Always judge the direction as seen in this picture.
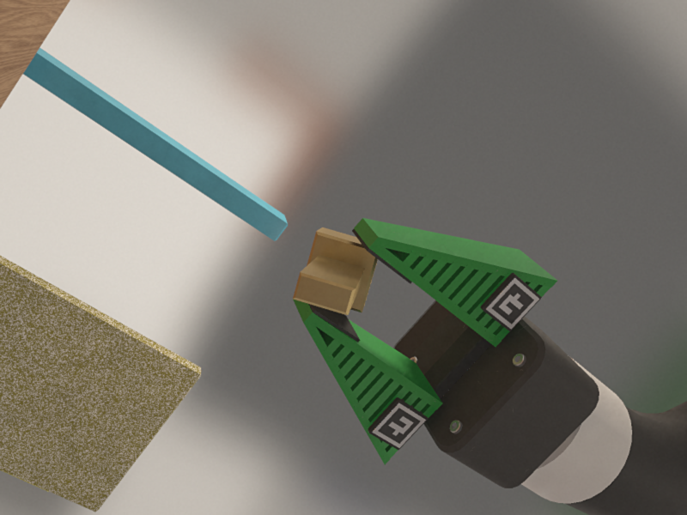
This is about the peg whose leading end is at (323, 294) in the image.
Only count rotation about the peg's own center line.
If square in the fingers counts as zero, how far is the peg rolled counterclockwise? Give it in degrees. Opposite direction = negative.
25

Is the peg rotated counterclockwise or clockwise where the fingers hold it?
Counterclockwise
